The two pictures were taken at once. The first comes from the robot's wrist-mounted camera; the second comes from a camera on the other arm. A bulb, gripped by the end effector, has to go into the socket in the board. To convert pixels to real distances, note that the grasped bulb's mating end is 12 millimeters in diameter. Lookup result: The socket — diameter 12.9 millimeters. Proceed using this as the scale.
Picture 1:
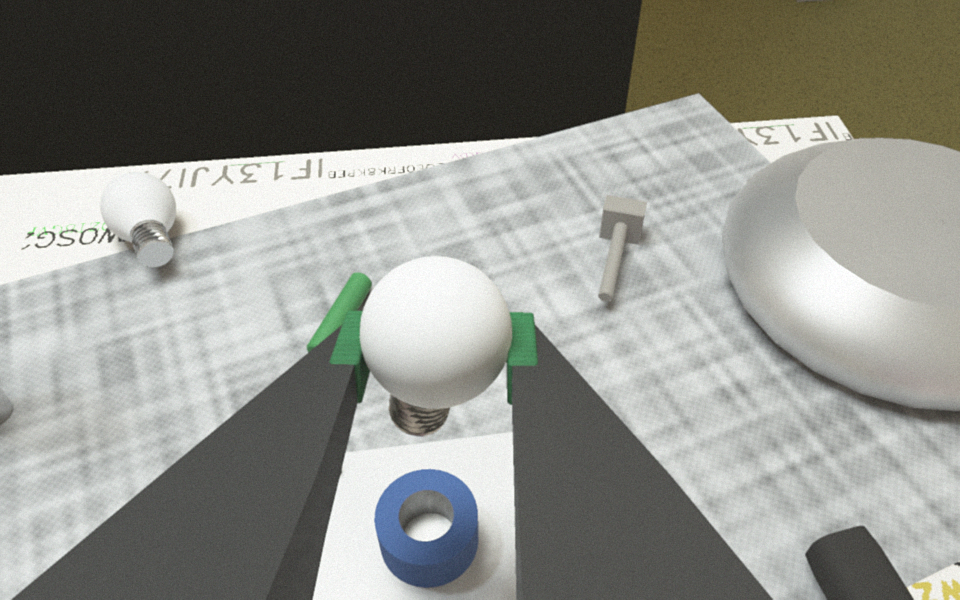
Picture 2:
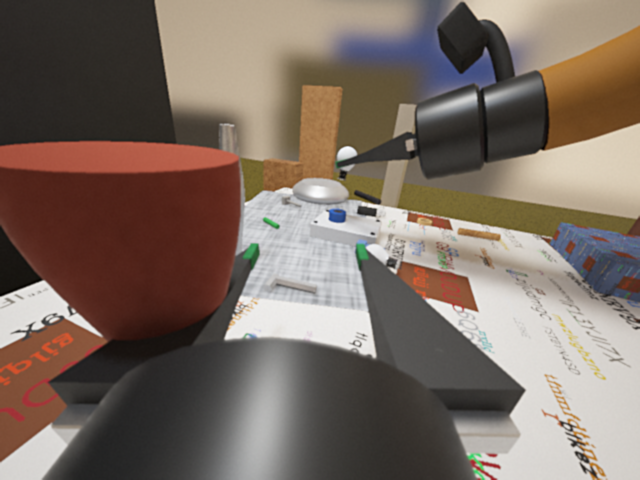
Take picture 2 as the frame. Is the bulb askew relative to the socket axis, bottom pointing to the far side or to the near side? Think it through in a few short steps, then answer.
If it were straight, the bulb would be seen about 79° from end-on
It's seen about 87° from end-on
Its tail end leans 87 - 79 = 8° to the far side, so its bottom points to the near side
=> Near side
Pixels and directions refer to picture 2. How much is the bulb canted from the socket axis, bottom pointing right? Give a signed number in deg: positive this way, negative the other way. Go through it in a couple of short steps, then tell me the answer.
Bottom at x=341, y=179
30 mm back along its center line: x=347, y=155
If it were straight, that would be at x=344, y=155
The difference has a component of 3.2 px right
At about 0.81 px/mm, that's 3.2 / 0.81 = 4.0 mm
Its tail end leans asin(4.0 / 30) = 8° that way, so its bottom points left
=> -8
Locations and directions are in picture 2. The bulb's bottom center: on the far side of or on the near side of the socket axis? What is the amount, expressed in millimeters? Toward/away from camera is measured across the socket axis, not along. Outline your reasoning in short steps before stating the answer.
Picture 2: bottom at x=341, y=179, socket at x=337, y=211
Picture 1: bottom at x=418, y=410, socket at x=426, y=514
Let g be the gap along the axis, d the offset away from picture 2's camera, and s the offset to the right in picture 2
s ≈ 0.0 mm
In picture 2 it looks 41.0 mm out along the axis: 0.95 g + 0.31 d = 41.0
In picture 1 it looks 1.0 mm across the axis (right is positive): 0.98 d + 0.21 s = 1.0
Solving: g = 42.8 mm, d = 1.0 mm
=> 1.0 mm to the far side
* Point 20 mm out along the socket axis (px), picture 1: x=420, y=471
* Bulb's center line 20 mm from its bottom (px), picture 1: x=431, y=354
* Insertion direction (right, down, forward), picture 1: [0.01, 0.66, 0.75]
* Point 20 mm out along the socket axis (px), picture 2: x=339, y=196
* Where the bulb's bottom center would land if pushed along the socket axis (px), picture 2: x=337, y=211
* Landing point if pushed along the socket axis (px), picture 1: x=430, y=513
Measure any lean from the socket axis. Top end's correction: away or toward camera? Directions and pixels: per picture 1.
away
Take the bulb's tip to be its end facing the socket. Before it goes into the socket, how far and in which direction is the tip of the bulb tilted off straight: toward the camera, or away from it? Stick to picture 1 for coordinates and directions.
6° away from the camera
